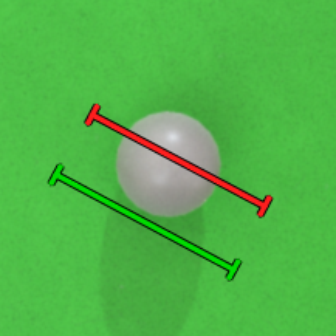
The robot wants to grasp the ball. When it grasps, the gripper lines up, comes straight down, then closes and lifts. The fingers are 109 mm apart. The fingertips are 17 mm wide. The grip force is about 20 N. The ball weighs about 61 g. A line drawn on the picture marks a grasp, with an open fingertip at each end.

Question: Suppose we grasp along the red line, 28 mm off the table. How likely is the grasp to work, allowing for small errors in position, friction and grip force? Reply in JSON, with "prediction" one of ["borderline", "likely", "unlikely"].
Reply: {"prediction": "likely"}
